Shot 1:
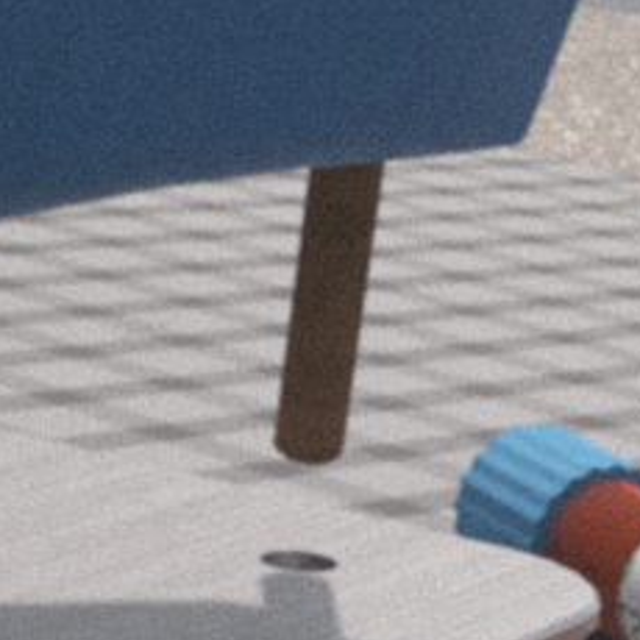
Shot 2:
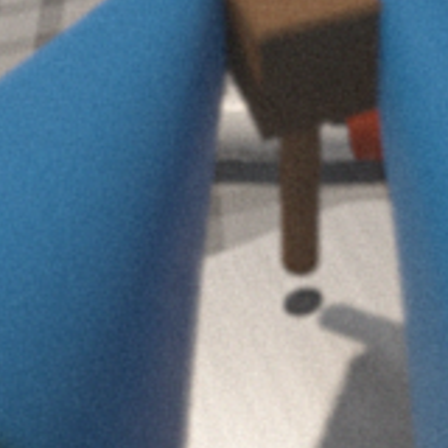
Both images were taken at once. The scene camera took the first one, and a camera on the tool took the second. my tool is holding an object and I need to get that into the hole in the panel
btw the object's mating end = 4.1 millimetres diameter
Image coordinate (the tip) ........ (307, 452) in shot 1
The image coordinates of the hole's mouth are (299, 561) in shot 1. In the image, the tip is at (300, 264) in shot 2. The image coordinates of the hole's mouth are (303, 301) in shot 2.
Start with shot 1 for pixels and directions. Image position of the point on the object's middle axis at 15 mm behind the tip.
(340, 212)

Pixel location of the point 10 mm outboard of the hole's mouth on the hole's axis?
(312, 394)

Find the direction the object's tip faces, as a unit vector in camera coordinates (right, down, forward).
[-0.19, 0.81, 0.55]

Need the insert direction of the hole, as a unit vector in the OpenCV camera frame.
[-0.12, 0.93, 0.34]

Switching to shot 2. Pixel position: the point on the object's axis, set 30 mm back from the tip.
(299, 55)

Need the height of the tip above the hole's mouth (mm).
7 mm

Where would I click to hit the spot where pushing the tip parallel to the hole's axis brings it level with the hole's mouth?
(315, 307)

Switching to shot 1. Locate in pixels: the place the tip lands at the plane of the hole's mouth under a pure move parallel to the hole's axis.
(298, 569)

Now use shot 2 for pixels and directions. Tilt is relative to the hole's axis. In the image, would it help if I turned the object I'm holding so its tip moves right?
Yes

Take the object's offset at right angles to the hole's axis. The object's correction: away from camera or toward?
Away from the camera.

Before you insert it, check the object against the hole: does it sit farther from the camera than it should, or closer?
Closer

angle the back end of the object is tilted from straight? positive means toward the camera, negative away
+10°

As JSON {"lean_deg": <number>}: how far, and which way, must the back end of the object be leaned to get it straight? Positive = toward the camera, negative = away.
{"lean_deg": -10}
